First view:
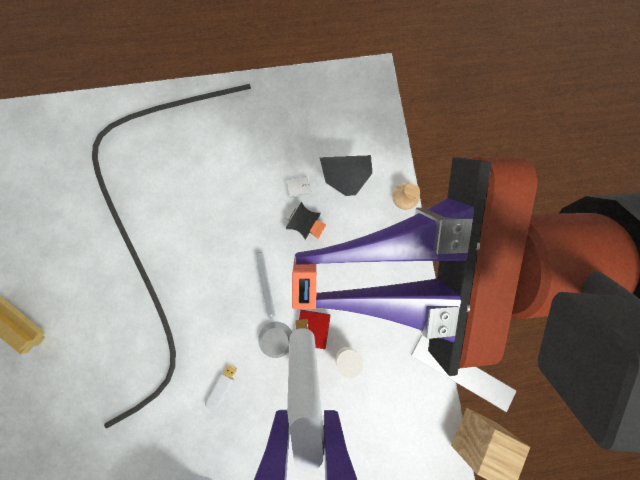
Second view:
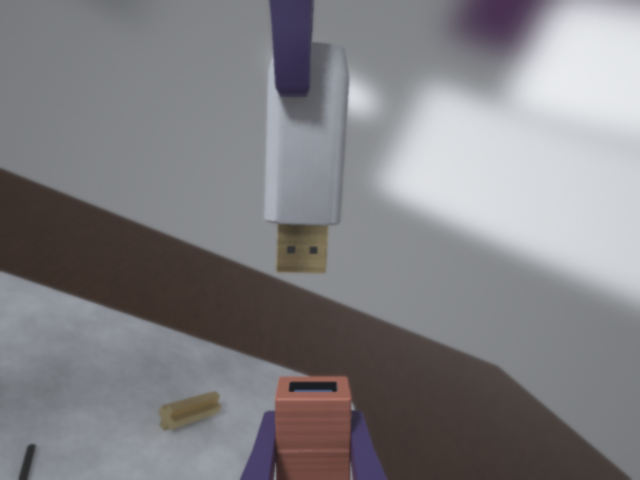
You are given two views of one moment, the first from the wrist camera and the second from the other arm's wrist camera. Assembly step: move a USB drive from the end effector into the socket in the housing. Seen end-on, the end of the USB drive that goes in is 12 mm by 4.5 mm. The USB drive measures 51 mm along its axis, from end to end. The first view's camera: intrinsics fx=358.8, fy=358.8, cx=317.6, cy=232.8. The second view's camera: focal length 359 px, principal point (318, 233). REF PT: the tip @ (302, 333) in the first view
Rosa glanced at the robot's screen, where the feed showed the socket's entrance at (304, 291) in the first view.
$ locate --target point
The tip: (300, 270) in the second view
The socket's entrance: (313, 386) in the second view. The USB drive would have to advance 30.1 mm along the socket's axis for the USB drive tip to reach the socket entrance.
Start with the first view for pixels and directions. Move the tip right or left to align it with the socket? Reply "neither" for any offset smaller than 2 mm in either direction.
neither

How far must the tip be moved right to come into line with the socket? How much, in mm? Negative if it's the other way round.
-0.2

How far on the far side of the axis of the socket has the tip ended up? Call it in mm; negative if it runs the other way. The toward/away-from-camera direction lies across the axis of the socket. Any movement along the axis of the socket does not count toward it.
3.1

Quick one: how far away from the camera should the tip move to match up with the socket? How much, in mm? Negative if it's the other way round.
-3.1

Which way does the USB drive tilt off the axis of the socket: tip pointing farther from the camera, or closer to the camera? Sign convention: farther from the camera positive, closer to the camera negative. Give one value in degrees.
3

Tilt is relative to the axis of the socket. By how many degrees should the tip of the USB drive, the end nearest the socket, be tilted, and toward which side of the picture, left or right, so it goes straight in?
2° to the right

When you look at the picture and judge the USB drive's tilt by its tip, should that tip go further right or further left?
The tip should go further right.

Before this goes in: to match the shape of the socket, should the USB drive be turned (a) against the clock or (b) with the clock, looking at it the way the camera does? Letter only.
b
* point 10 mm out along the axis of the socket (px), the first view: (303, 301)
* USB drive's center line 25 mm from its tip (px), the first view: (304, 375)
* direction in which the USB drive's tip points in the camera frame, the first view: [-0.06, -0.24, 0.97]
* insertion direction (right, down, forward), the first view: [-0.02, -0.29, 0.96]
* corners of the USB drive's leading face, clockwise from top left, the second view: (275, 268), (323, 269), (326, 273), (276, 272)
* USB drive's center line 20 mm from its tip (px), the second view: (304, 188)
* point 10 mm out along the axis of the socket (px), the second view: (313, 349)
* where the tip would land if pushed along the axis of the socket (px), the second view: (301, 386)
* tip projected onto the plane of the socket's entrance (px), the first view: (304, 297)

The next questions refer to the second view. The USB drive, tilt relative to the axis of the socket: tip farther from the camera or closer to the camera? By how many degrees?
3° farther

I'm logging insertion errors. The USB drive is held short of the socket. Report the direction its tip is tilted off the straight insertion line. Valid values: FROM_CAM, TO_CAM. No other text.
FROM_CAM
